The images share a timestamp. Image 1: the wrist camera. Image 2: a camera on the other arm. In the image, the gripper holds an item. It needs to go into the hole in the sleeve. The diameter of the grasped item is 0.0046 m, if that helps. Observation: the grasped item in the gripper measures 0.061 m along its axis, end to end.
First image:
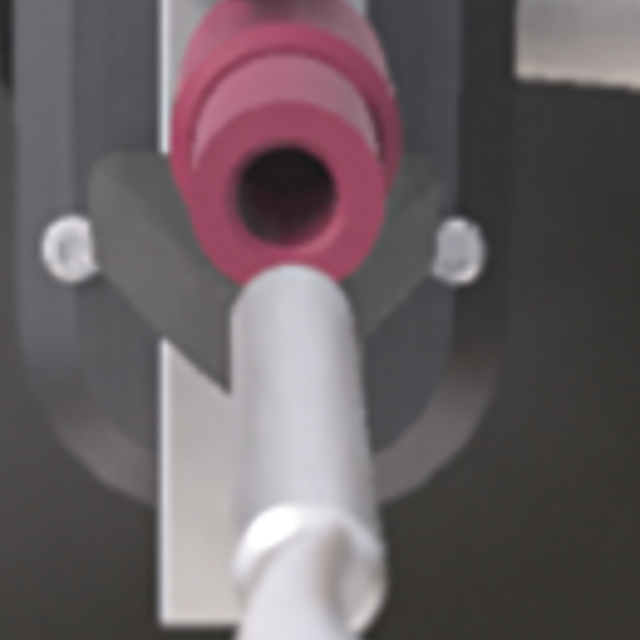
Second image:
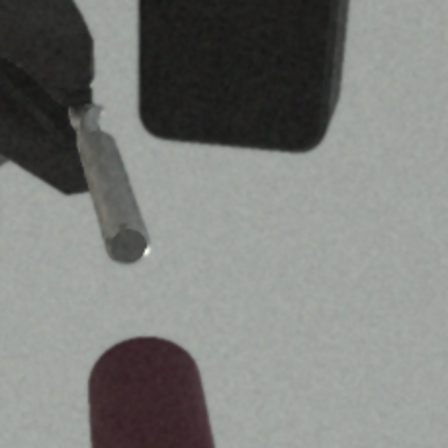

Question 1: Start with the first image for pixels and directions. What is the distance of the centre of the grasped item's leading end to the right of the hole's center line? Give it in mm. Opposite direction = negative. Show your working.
Leading end at [291, 320], hole at [286, 199]
Gap along the axis ≈ 27.4 mm
Pushed straight in, it lands at [286, 196]
Its miss has a component of 0.1 px left
Scale that way ≈ 21.12 px/mm
Offset = 0.1 / 21.12 = 0.0 mm
Answer: 0.0

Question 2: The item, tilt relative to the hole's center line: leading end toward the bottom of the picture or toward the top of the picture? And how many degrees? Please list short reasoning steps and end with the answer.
Leading end at [291, 320]
30 mm back along its center line: [311, 618]
If it were straight, that would be at [299, 541]
The difference has a component of 77.3 px toward the bottom of the picture
At about 32.59 px/mm, that's 77.3 / 32.59 = 2.4 mm
Its rear end leans asin(2.4 / 30) = 5° that way, so its leading end points toward the top of the picture
Answer: up, 5°

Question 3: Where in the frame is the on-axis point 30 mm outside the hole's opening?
[291, 339]

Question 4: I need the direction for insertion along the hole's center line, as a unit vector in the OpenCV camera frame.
[0.02, -0.32, 0.95]

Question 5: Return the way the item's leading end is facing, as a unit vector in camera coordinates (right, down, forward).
[0.01, -0.39, 0.92]

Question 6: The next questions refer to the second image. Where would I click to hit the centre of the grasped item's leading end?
[128, 246]

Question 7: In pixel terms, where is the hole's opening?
[144, 386]

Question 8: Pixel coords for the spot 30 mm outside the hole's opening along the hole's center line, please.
[125, 235]

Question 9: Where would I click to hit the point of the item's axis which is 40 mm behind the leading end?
[86, 112]

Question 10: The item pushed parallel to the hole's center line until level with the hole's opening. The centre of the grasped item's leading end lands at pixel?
[146, 386]
